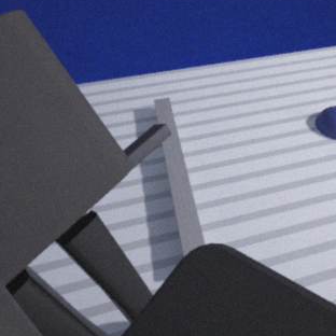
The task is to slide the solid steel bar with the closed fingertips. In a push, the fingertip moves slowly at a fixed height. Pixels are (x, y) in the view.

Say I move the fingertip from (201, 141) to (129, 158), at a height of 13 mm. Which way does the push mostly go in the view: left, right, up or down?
left

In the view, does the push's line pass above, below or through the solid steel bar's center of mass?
Above it

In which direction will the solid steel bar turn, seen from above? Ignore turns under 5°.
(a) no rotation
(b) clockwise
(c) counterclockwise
c
